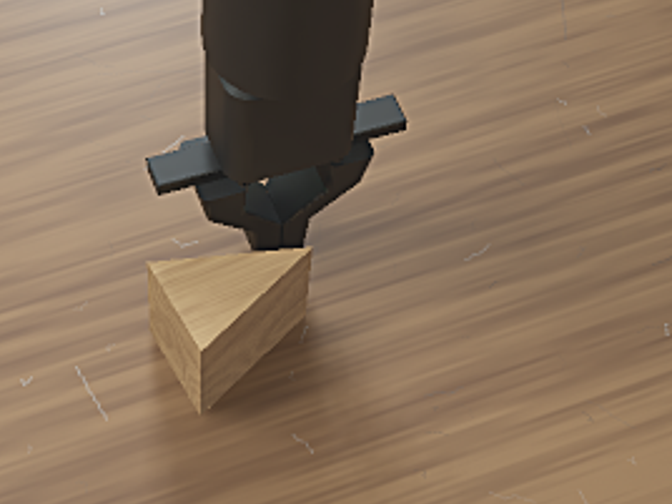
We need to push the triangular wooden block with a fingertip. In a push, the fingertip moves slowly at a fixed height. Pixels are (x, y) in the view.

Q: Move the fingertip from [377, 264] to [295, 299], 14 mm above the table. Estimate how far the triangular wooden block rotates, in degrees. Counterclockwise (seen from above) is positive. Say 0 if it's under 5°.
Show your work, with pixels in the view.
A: In the view, it goes mostly left.
The center of mass is at [219, 320]. Projected to the push's height, it's at [219, 332].
The push's line passes through the center of mass.
Pushing left, through the center of mass, slides it with almost no turn.
Answer: 0
